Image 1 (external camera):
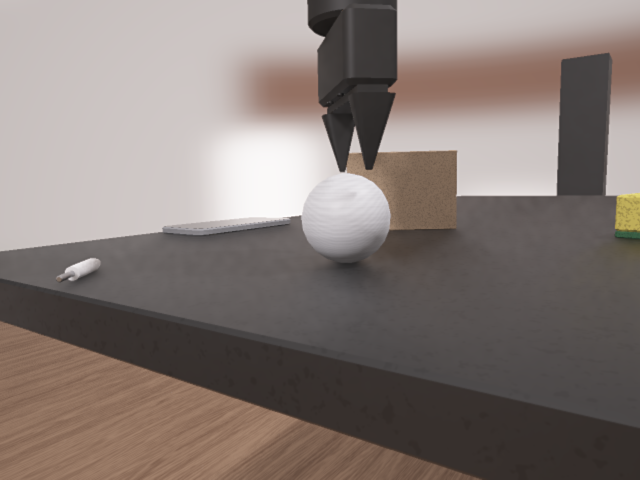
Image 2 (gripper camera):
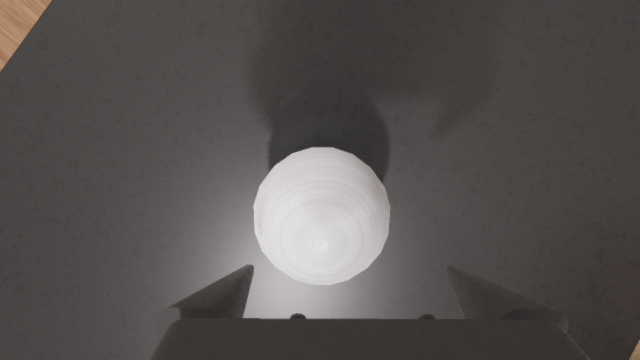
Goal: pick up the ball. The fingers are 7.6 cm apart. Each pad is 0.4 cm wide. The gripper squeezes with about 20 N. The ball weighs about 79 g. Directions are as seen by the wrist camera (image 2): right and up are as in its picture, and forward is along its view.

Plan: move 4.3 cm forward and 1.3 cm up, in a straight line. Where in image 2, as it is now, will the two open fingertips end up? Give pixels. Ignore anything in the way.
[268, 223] and [420, 224]

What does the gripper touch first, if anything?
The ball
